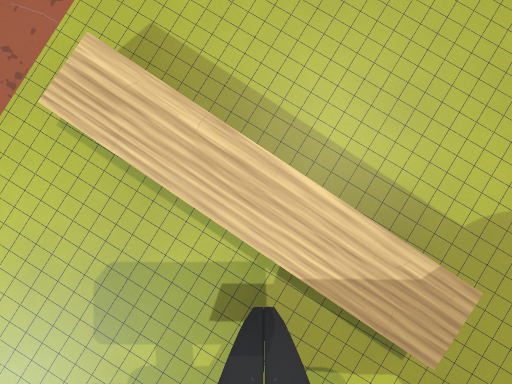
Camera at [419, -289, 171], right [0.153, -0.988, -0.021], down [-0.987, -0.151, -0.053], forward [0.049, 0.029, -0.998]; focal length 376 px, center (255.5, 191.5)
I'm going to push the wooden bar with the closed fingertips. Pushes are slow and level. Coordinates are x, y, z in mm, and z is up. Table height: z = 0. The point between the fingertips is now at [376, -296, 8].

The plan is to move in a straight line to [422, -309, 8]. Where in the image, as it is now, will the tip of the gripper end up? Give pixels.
[311, 211]

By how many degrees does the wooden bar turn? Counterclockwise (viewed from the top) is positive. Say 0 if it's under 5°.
17
